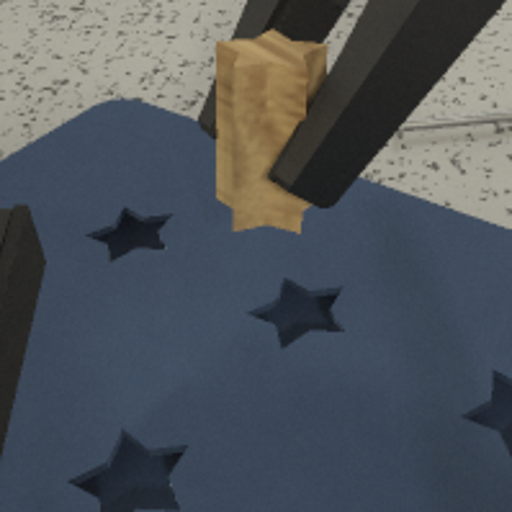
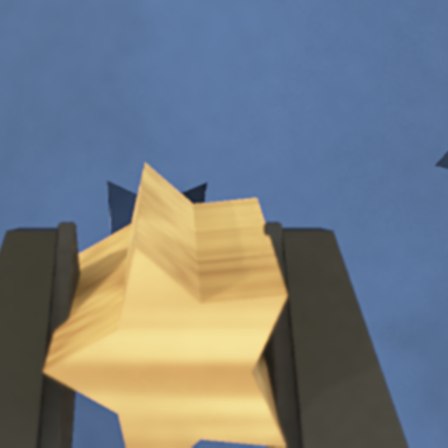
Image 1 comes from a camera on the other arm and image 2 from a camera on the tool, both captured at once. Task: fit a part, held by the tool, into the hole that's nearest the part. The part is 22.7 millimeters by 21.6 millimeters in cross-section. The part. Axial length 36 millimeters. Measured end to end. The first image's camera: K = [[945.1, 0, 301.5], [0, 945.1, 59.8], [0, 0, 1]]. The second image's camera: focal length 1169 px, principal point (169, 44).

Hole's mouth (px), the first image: (300, 310)
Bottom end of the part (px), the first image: (268, 208)
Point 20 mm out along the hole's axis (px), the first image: (293, 240)
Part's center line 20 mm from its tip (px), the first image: (269, 123)
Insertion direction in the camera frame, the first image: [0.07, 0.89, 0.46]
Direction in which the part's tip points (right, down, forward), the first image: [-0.03, 0.93, 0.38]
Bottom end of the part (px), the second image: (176, 255)
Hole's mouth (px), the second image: (155, 250)
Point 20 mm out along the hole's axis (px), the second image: (151, 273)
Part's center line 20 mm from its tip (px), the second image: (176, 310)
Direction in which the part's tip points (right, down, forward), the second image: [0.00, -0.11, 0.99]
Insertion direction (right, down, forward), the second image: [0.01, 0.03, 1.00]
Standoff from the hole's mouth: 28.6 mm
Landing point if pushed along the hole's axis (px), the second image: (177, 225)
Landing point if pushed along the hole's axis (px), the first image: (279, 310)
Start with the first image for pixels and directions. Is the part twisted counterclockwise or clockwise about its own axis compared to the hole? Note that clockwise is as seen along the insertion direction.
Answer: Clockwise
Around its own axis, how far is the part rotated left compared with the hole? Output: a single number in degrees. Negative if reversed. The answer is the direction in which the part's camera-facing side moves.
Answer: 17
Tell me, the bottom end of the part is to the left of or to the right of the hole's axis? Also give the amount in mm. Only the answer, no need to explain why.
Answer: 4.7 mm left
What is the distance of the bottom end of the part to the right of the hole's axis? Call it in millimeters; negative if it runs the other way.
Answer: -4.7
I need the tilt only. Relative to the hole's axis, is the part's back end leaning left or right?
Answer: Right
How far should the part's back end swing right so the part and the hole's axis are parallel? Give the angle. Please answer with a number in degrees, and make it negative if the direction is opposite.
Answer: -6
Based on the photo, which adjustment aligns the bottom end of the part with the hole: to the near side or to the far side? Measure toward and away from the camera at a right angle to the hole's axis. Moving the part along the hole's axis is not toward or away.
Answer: Near side
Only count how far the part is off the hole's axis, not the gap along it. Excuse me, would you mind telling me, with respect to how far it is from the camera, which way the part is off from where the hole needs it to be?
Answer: Too far from the camera
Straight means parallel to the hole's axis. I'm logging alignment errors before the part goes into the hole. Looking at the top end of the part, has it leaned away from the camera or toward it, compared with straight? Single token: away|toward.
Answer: away
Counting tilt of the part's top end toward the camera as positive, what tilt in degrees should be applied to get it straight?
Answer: 5°
